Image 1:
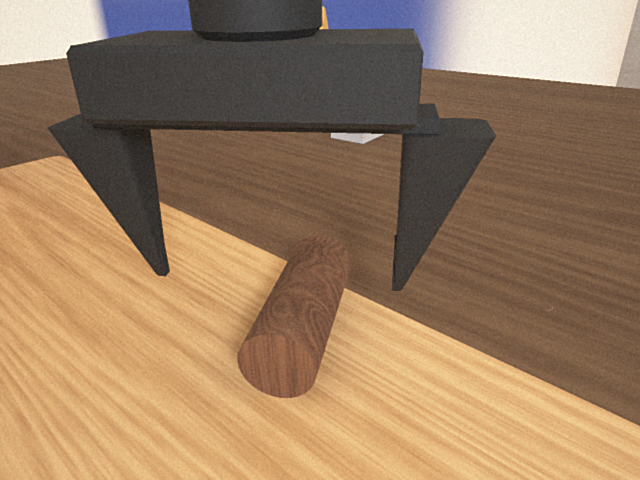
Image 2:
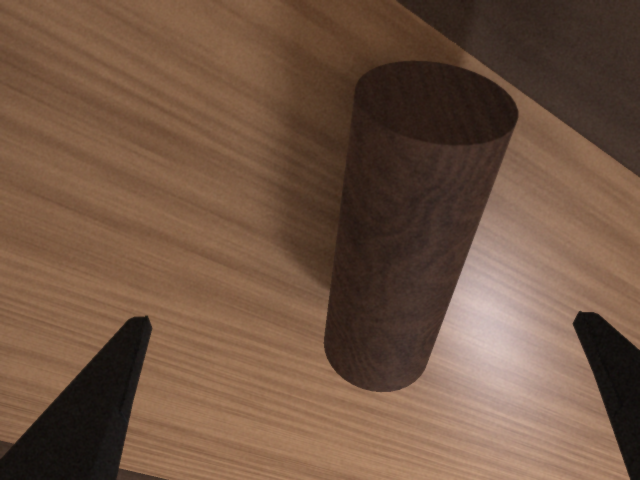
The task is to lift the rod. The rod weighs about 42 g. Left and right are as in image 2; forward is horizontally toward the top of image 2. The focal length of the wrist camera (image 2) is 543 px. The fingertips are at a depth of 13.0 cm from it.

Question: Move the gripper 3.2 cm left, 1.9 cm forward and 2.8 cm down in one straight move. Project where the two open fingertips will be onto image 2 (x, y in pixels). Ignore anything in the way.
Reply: [30, 185] and [434, 180]

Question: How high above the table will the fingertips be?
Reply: 0.5 cm

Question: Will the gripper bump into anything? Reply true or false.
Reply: true

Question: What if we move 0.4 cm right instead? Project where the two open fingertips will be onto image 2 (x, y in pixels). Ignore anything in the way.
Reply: [168, 321] and [593, 317]

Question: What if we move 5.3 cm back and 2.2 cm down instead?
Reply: [198, 363] and [501, 360]

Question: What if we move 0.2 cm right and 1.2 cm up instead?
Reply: [149, 364] and [604, 359]
